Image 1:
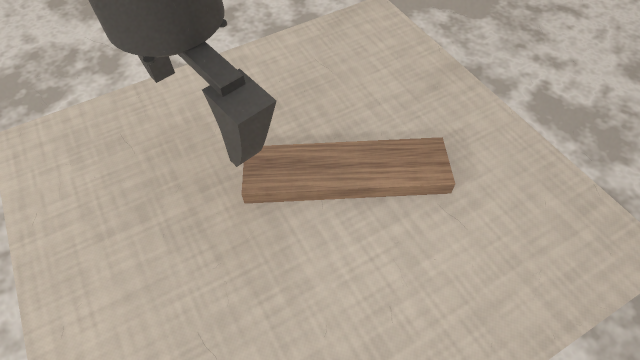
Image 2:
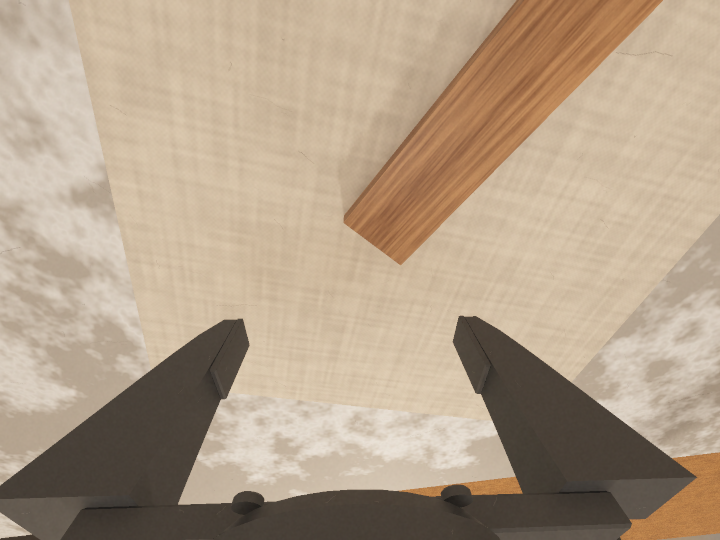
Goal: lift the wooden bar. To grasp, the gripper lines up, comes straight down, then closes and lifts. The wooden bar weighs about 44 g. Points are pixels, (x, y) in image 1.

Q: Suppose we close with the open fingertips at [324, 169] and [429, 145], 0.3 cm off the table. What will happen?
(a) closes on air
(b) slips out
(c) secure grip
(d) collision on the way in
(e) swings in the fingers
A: d
